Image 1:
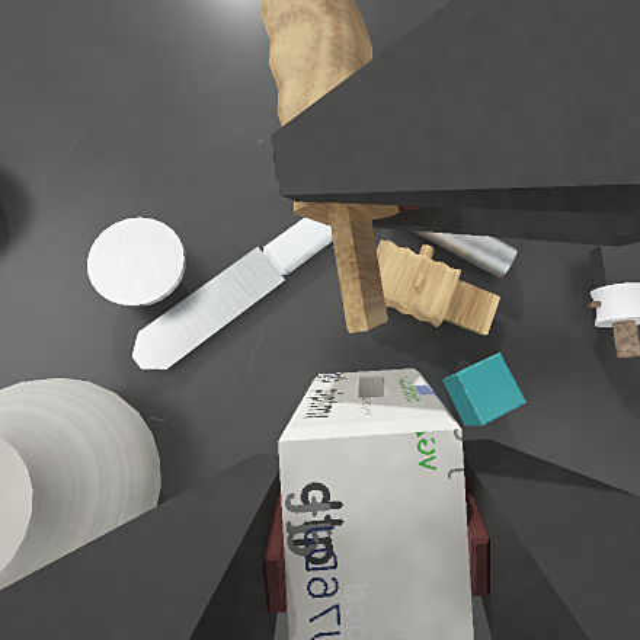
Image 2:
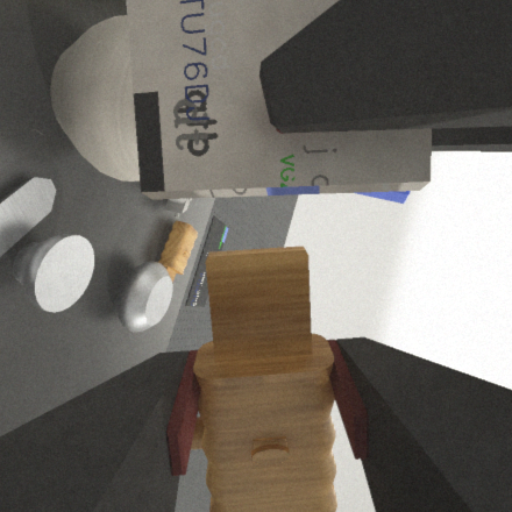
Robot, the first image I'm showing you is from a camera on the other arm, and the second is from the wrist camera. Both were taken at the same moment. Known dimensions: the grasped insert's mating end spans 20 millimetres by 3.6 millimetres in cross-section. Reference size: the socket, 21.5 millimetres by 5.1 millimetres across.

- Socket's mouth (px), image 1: x=372, y=385
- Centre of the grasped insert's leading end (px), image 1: x=370, y=326
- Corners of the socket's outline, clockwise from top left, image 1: x=359, y=377, x=383, y=375, x=388, y=396, x=358, y=398
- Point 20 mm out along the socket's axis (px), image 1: x=366, y=280
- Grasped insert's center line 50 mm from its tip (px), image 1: x=328, y=71
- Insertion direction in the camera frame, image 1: [0.06, 1.00, -0.01]
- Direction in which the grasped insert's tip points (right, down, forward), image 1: [0.16, 0.99, 0.00]
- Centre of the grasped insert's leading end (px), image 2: x=256, y=251
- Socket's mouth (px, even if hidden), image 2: x=263, y=194
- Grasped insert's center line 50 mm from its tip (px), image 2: x=271, y=465
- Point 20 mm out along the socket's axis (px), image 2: x=267, y=295
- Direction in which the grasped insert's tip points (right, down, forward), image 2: [-0.06, -0.97, -0.22]
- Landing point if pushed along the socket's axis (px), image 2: x=254, y=194
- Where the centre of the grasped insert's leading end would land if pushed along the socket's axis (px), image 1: x=373, y=383
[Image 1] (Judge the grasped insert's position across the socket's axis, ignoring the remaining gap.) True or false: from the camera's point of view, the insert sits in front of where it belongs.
False
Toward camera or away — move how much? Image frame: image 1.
1.8 mm toward the camera.
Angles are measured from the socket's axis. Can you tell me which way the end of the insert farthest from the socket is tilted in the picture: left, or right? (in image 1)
Left
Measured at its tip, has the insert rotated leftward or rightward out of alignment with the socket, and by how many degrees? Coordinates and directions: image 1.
Rightward, 6°
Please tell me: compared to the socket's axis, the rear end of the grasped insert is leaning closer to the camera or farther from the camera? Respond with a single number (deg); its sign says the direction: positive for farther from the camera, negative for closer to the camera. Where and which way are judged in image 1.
0
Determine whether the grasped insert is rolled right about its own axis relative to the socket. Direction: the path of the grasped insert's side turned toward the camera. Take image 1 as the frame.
No
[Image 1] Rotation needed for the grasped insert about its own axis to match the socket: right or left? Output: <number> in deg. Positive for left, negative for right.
-13
